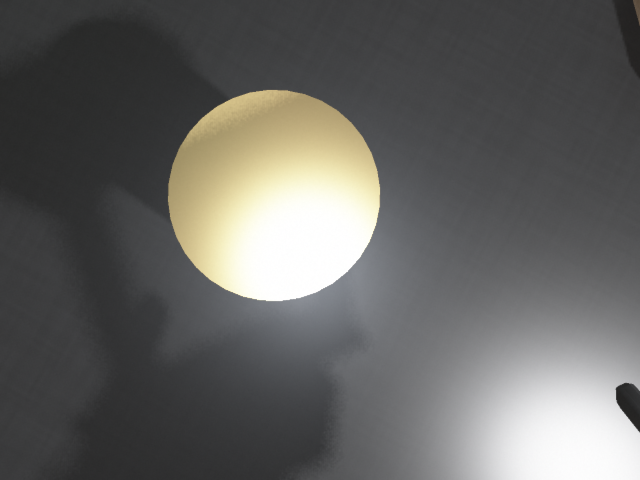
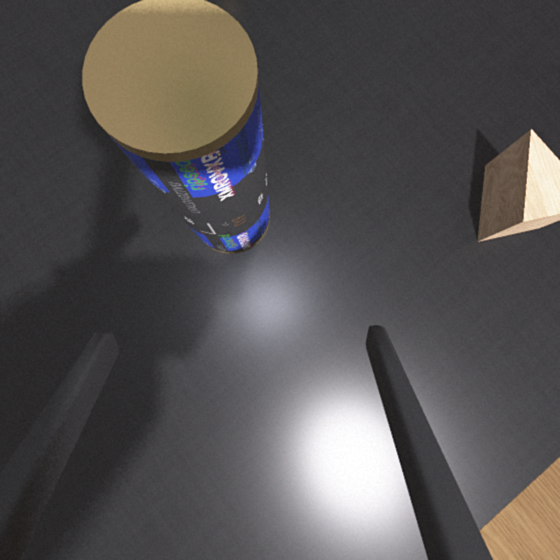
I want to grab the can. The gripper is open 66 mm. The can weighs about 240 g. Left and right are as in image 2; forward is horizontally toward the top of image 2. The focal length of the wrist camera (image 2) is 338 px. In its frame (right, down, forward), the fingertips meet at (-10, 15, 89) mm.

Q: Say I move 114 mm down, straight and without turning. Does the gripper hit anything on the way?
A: No.
